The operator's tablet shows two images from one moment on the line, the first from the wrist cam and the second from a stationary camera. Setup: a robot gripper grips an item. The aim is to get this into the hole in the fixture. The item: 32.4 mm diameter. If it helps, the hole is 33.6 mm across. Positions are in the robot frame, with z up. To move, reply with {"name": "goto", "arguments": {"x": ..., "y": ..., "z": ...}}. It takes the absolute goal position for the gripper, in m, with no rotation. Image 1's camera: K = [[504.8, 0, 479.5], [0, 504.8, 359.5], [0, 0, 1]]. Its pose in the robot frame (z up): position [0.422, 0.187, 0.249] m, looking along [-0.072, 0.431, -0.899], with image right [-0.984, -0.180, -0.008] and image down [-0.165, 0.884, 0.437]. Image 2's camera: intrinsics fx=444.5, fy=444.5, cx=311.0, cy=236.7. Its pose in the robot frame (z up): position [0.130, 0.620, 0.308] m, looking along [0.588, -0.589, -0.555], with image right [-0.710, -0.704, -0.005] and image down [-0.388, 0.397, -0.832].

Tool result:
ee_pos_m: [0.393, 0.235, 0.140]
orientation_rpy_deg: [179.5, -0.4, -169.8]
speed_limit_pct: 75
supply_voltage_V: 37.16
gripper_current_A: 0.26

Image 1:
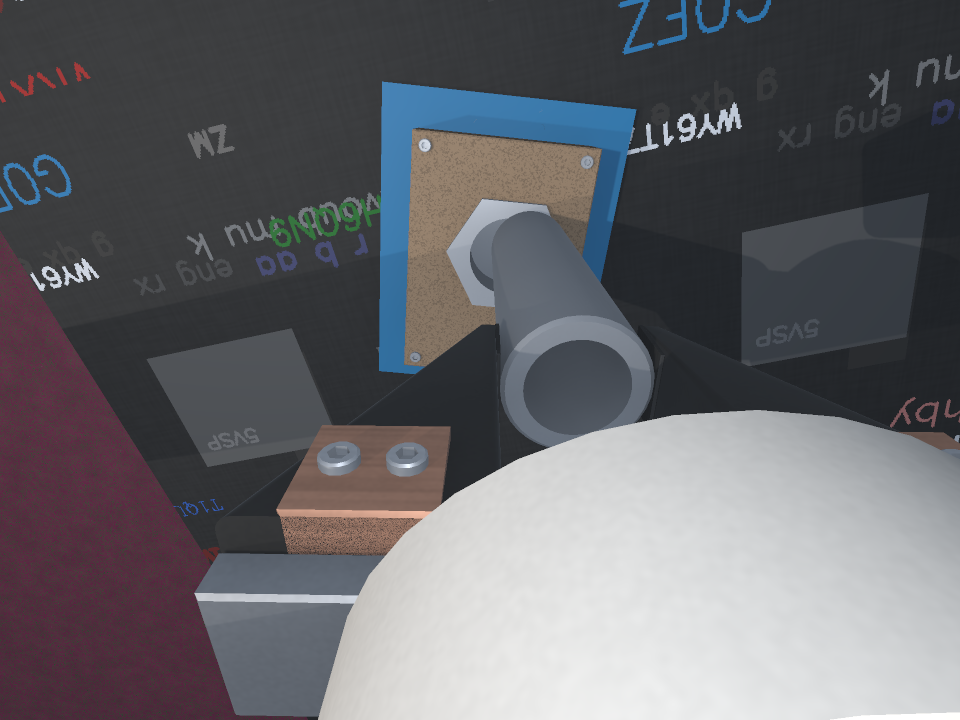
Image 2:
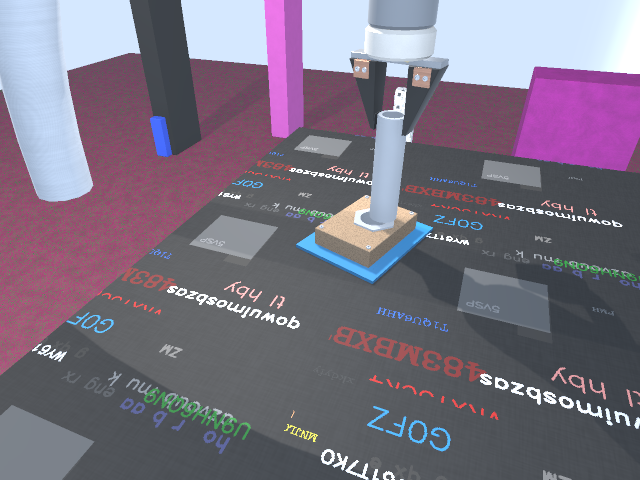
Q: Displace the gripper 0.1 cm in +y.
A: {"name": "goto", "arguments": {"x": 0.393, "y": 0.236, "z": 0.140}}
